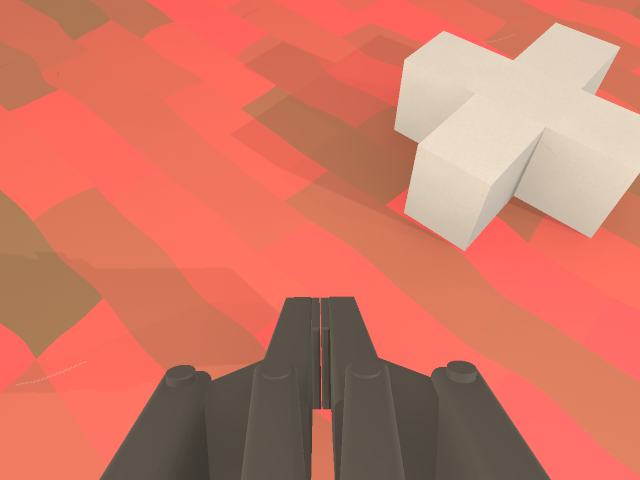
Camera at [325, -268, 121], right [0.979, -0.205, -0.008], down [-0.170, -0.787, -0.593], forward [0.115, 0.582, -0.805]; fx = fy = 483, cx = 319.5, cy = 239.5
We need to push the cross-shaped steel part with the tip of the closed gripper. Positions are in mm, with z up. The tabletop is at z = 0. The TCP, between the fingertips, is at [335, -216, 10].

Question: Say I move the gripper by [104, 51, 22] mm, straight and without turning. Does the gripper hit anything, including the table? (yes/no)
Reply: yes

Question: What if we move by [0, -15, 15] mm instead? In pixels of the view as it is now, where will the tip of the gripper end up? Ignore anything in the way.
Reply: [334, 365]

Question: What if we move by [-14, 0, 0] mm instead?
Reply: [265, 343]
